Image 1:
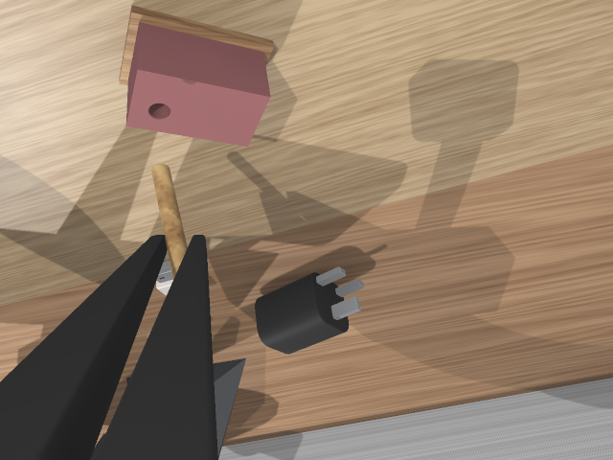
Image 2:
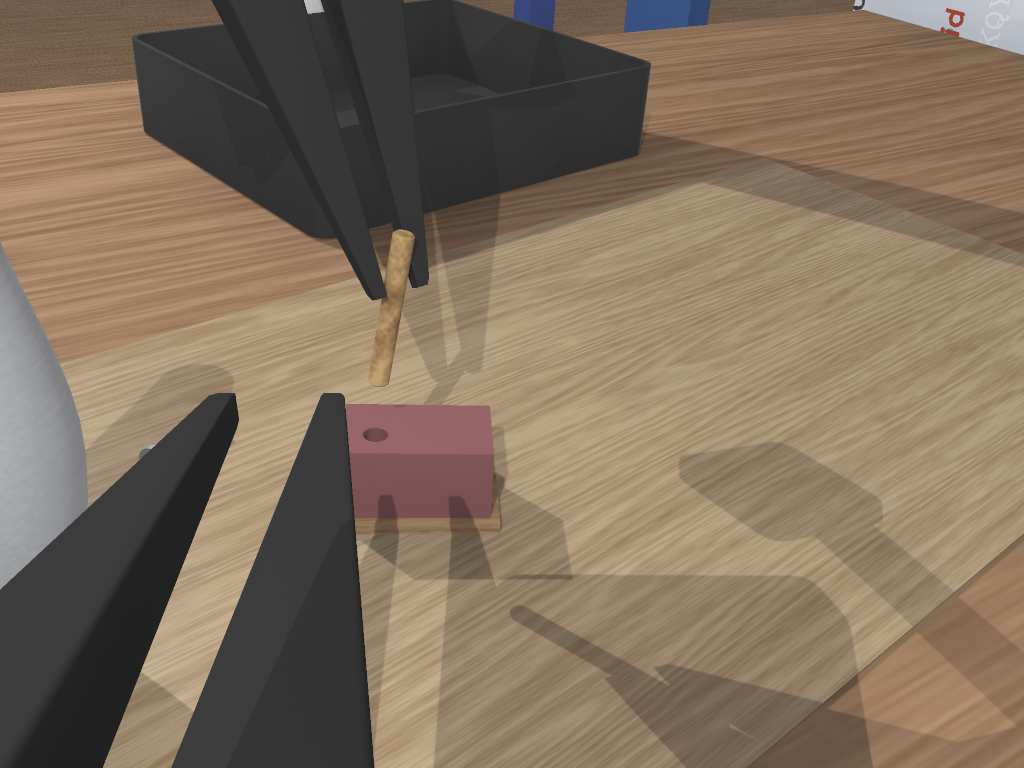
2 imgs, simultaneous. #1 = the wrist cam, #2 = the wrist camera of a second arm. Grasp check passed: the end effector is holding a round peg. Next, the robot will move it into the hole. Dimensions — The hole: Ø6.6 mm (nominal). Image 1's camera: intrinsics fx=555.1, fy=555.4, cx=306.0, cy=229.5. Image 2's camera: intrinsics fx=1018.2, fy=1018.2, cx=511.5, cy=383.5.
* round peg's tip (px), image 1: (160, 168)
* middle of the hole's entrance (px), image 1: (159, 111)
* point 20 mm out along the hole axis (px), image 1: (159, 160)
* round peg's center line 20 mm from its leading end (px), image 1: (171, 222)
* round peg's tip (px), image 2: (378, 382)
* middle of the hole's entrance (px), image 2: (375, 434)
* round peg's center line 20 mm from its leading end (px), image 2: (390, 314)
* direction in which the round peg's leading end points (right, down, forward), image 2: [-0.21, 0.85, 0.48]
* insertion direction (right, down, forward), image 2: [-0.06, 0.85, 0.53]
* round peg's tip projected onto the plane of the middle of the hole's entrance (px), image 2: (378, 443)
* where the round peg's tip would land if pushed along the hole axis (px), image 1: (160, 122)
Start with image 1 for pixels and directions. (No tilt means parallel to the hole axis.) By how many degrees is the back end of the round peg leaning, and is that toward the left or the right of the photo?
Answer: 9°, toward the right.
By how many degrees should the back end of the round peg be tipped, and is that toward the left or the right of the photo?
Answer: 9°, toward the left.
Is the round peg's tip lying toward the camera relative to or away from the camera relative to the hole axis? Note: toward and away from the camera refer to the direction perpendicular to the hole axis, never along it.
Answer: away
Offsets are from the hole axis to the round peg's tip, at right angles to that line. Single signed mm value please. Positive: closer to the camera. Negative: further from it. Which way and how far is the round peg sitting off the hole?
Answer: -4.6
